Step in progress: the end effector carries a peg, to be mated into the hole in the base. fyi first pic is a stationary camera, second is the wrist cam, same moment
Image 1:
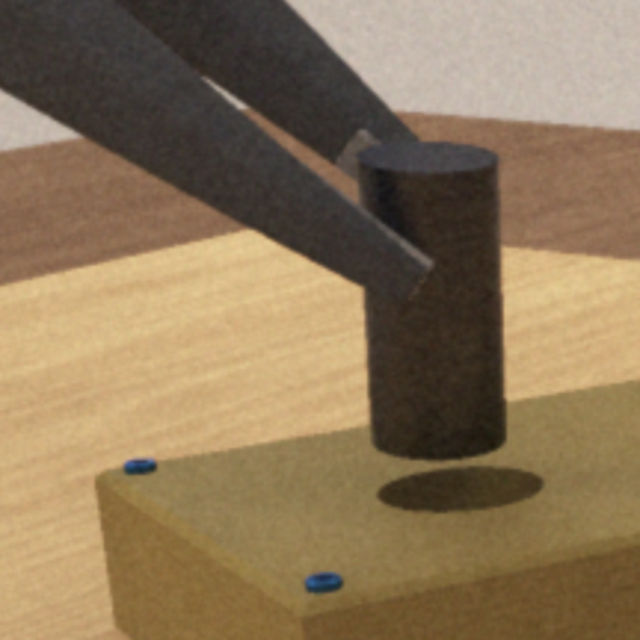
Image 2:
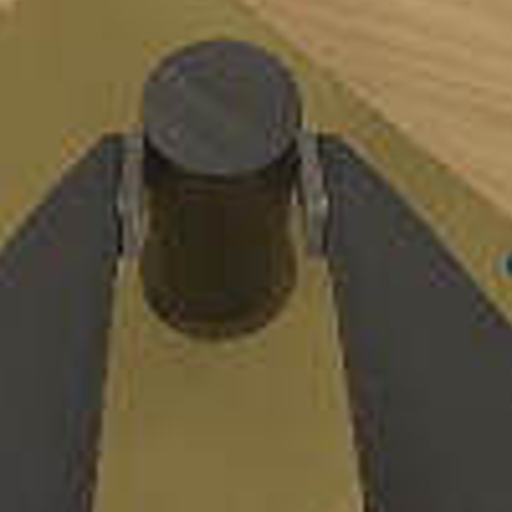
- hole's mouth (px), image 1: (461, 488)
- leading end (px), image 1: (439, 438)
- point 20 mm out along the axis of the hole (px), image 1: (449, 360)
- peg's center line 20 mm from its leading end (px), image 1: (434, 311)
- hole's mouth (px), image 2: (217, 266)
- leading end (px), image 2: (217, 263)
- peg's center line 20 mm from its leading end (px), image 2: (219, 197)
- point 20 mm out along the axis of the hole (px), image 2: (212, 213)
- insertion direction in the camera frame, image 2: [0.11, 0.43, 0.89]
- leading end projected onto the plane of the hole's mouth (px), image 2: (219, 282)
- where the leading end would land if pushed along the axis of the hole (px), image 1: (443, 488)

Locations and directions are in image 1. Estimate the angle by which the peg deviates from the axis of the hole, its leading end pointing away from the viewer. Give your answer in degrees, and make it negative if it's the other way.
4.3

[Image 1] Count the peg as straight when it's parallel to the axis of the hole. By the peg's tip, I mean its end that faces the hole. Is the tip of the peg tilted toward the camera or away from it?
away

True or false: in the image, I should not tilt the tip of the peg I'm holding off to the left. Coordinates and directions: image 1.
True

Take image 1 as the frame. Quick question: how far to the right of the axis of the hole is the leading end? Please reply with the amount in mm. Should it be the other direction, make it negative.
-2.6

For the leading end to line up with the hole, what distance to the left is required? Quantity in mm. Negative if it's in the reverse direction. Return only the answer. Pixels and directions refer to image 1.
-2.6

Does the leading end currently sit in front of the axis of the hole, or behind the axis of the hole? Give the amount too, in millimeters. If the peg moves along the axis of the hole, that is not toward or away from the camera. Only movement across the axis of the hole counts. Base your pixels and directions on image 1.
0.8 mm behind

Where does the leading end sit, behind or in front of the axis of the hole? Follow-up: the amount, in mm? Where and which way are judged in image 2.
2.7 mm in front

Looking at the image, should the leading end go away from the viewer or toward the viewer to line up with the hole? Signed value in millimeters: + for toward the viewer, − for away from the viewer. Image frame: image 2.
-2.7

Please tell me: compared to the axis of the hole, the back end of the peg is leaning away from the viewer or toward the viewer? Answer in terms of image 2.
away

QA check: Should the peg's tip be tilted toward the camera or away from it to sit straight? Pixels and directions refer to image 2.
The tip should be tilted 4.0° away from the camera.
